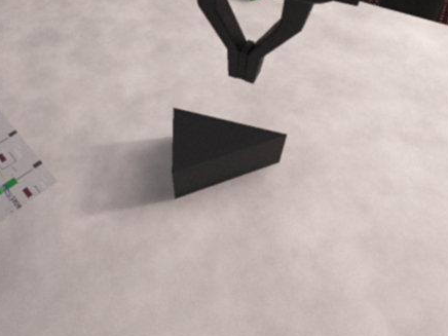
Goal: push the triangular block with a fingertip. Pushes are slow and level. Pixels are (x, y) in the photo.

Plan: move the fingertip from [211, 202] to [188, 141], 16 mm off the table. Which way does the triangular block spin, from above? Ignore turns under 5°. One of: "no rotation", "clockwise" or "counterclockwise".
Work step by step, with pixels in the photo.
In the photo, it goes mostly up.
The center of mass is at [210, 151].
The push's line passes left of the center of mass.
Pushing up, left of the center of mass, turns it clockwise.
Answer: clockwise
